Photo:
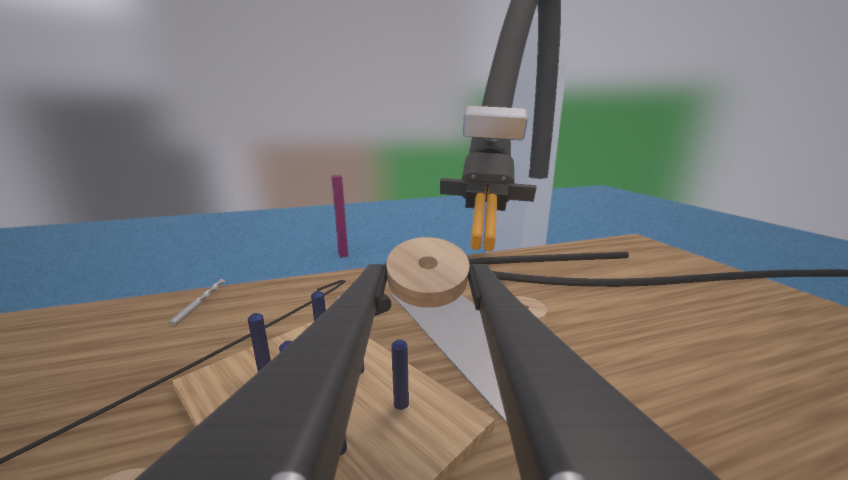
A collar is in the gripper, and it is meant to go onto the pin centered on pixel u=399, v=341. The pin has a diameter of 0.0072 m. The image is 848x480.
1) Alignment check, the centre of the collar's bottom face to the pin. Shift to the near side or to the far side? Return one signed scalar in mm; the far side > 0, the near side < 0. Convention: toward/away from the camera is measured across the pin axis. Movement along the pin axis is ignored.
+2.0

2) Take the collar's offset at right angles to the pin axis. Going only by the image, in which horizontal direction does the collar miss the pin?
Rightward

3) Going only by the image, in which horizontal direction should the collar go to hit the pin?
Leftward

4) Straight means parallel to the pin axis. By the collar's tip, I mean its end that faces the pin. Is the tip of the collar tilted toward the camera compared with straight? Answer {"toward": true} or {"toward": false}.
{"toward": false}

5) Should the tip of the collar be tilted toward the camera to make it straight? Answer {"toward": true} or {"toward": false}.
{"toward": true}
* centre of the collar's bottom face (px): (427, 277)
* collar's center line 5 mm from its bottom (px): (427, 268)
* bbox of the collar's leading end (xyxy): [387, 252, 467, 307]
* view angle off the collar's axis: 46 degrees
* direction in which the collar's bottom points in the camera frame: [-0.03, 0.77, 0.64]
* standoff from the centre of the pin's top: 31.4 mm
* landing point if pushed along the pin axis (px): (427, 343)
